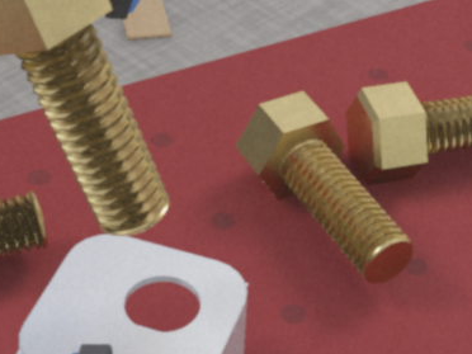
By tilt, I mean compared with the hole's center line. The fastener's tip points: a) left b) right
b

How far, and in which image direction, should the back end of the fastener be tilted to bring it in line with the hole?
18.9° to the right

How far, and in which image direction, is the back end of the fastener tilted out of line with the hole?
18.9° to the left

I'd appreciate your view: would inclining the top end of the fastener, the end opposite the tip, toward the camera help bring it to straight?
Yes

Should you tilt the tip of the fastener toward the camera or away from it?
away

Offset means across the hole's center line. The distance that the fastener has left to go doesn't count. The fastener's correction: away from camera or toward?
Toward the camera.

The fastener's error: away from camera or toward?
Away from the camera.

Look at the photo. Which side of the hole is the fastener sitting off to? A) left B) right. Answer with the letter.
A

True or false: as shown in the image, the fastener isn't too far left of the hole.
False

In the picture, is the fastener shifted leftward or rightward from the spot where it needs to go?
It's shifted leftward.
